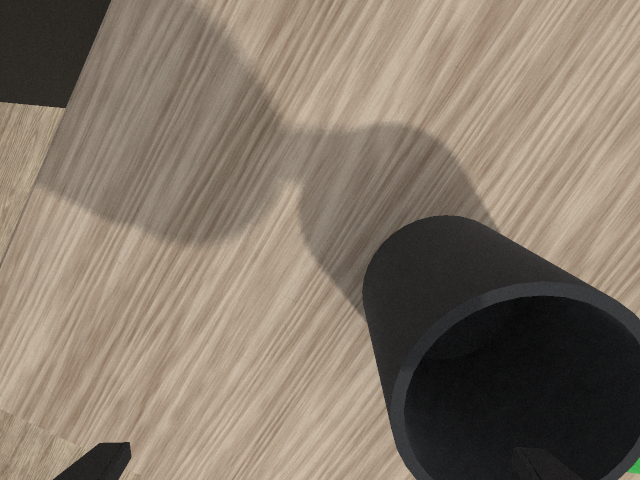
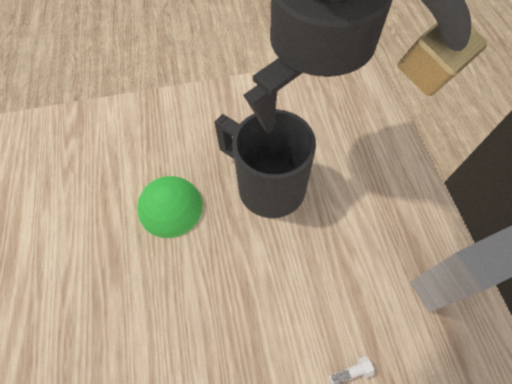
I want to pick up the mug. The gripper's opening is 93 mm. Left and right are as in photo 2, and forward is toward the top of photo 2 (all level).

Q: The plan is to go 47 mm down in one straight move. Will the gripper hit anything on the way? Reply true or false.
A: false
